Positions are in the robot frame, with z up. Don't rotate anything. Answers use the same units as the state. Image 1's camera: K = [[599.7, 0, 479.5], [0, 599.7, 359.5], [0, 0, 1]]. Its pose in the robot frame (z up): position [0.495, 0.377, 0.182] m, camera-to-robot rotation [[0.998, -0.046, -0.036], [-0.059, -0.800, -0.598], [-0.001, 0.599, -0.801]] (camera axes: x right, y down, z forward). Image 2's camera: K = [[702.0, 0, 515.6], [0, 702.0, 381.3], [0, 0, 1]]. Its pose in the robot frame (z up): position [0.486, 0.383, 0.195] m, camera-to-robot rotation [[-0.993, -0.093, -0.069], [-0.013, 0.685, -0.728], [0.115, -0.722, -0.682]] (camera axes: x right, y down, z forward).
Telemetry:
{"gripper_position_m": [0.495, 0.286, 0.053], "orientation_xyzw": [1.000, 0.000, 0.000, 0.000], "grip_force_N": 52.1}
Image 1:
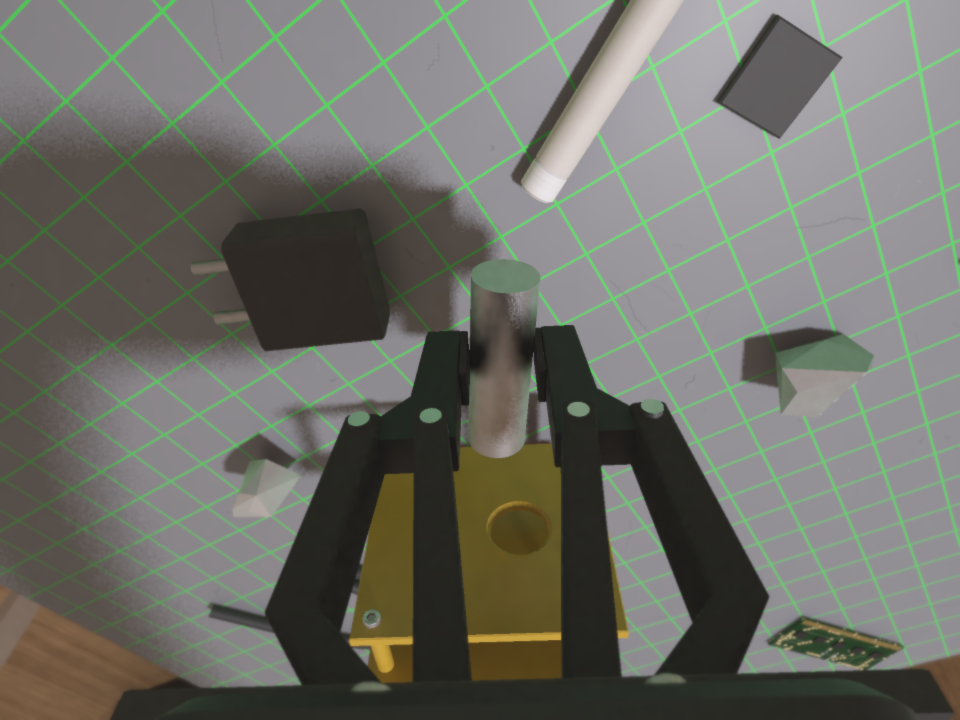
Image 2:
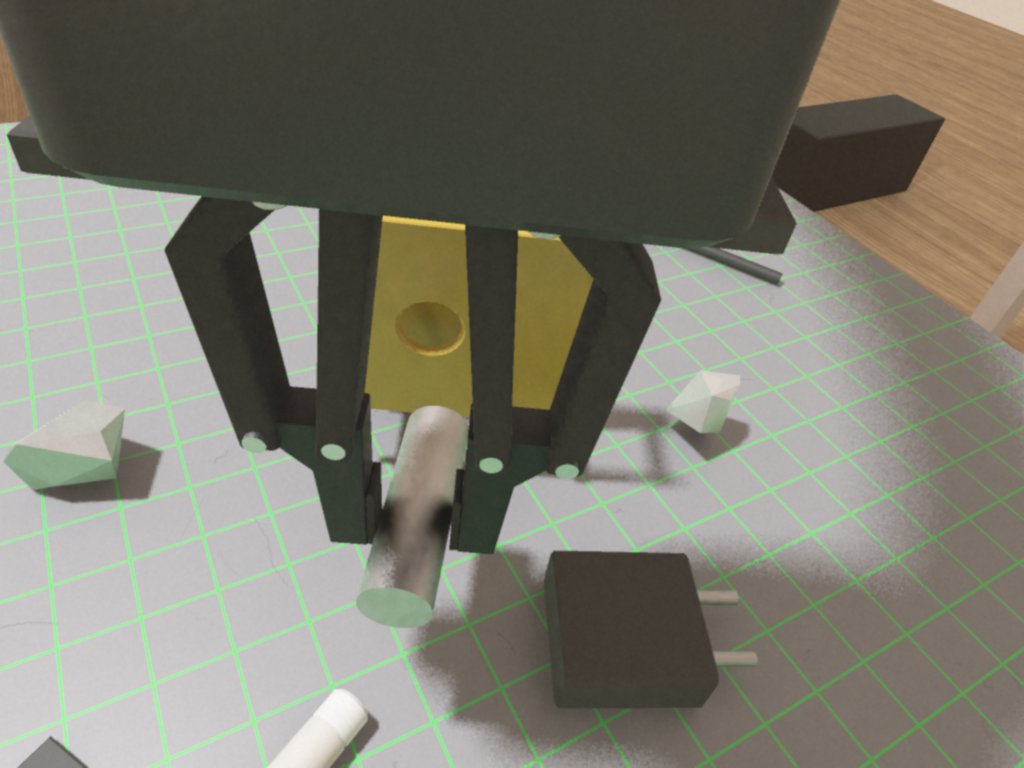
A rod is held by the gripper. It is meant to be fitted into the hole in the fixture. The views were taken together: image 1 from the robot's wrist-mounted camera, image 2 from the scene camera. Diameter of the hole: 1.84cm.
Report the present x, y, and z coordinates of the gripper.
[0.495, 0.286, 0.053]
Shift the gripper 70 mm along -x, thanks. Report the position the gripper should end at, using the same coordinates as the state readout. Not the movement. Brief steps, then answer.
Now at [0.495, 0.286, 0.053]
Move by [-0.070, 0.000, 0.000]
x: 0.495 - 0.070 = 0.425
y: 0.286 + 0.000 = 0.286
z: 0.053 + 0.000 = 0.053
Answer: [0.425, 0.286, 0.053]
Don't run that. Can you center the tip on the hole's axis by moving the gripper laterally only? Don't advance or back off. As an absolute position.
[0.501, 0.286, 0.062]
